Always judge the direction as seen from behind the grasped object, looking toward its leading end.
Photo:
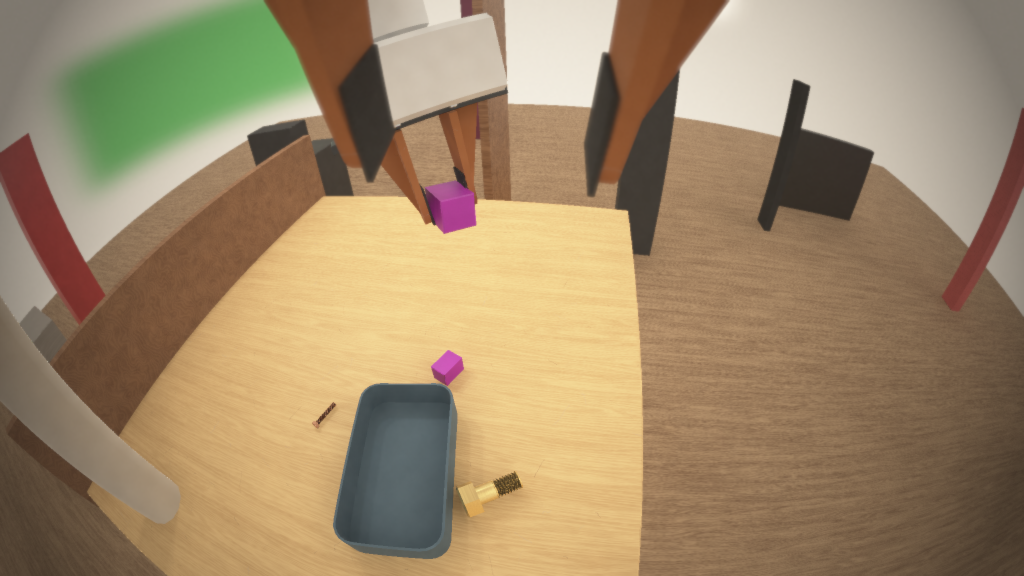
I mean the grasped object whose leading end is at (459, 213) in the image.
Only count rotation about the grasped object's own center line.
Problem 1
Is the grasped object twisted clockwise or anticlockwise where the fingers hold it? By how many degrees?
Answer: 11° anticlockwise
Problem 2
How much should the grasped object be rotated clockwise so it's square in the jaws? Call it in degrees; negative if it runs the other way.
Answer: 11
